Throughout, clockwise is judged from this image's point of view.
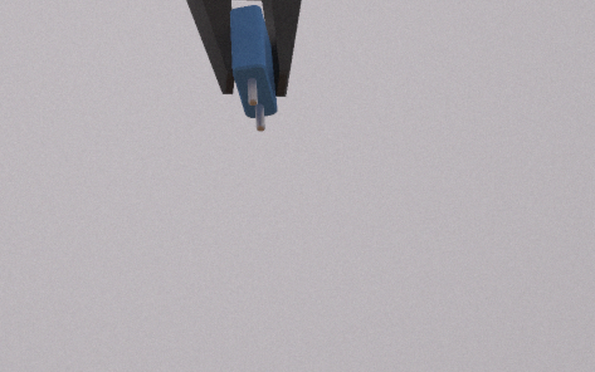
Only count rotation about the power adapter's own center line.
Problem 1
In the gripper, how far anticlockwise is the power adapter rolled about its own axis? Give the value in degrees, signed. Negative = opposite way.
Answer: 17
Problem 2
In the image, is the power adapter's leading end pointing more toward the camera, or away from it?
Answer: Toward
